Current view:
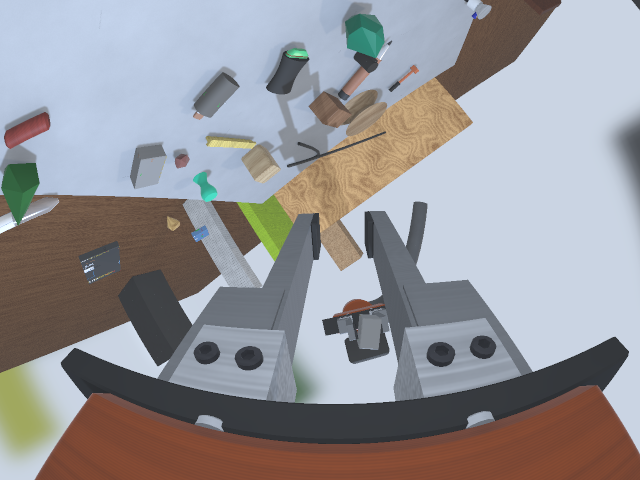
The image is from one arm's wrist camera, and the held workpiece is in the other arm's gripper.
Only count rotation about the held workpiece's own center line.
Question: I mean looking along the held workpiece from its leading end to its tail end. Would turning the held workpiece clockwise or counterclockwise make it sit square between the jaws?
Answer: Counterclockwise
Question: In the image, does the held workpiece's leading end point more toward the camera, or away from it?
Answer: Toward
